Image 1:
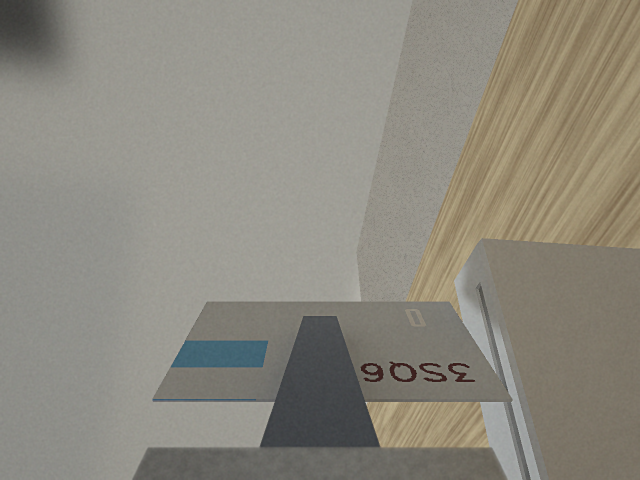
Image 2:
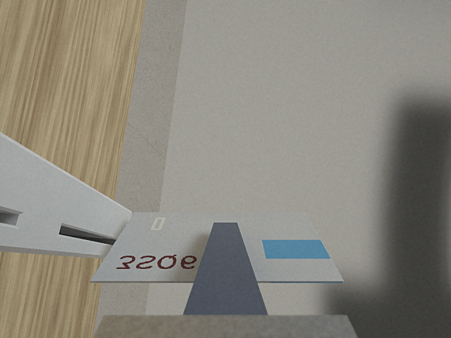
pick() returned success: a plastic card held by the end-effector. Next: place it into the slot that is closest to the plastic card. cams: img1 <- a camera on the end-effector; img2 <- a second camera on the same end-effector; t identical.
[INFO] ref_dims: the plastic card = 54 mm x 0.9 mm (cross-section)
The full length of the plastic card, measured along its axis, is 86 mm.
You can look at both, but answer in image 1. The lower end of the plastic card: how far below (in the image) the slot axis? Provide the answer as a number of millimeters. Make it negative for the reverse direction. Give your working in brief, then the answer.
Tip at (475, 342), slot at (499, 370)
Gap along the axis ≈ 5.3 mm
Pushed straight in, it lands at (492, 342)
Its miss has a component of 27.1 px up in the image
Scale that way ≈ 3.55 px/mm
Offset = 27.1 / 3.55 = 7.6 mm
Final answer: -7.6
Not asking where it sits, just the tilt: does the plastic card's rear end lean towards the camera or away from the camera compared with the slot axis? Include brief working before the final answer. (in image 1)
If it were straight, the plastic card would be seen about 66° from end-on
It's seen about 71° from end-on
Its rear end leans 71 - 66 = 5° away from the camera, so its tip points towards the camera
Final answer: away
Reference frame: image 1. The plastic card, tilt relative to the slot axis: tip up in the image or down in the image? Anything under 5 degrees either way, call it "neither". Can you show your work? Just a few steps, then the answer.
Tip at (475, 342)
50 mm back along its center line: (306, 342)
If it were straight, that would be at (306, 333)
The difference has a component of 7.9 px down in the image
At about 3.51 px/mm, that's 7.9 / 3.51 = 2.3 mm
Its rear end leans asin(2.3 / 50) = 3° that way, so its tip points up in the image
Final answer: neither
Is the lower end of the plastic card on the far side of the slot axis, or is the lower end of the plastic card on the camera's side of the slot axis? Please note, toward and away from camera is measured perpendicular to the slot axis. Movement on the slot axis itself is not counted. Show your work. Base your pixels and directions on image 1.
Image 1: tip at (475, 342), slot at (499, 370)
Image 2: tip at (116, 240), slot at (96, 237)
Let g be the gap along the axis, d the offset away from image 1's camera, and s the offset downward in image 1
s ≈ -7.6 mm
In image 1 it looks 6.2 mm out along the axis: 0.9 g + 0.44 d + 0.01 s = 6.2
In image 2 it looks 0.3 mm across the axis (down is positive): -0.89 d - 0.46 s = 0.3
Solving: g = 5.2 mm, d = 3.6 mm
Final answer: far side
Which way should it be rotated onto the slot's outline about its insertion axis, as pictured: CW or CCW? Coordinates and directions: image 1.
CW
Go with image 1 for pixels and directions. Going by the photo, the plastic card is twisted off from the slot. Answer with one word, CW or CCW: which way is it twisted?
CCW
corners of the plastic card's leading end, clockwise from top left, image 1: (450, 303), (510, 395), (510, 398), (450, 305)
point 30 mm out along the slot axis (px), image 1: (395, 365)
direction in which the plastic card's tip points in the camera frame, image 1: [1.00, 0.00, 0.00]
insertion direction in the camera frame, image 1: [1.00, 0.06, 0.07]
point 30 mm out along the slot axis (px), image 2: (171, 245)
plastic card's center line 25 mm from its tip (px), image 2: (175, 240)
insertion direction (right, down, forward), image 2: [-1.00, -0.10, 0.03]
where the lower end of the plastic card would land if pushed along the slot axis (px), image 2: (103, 239)
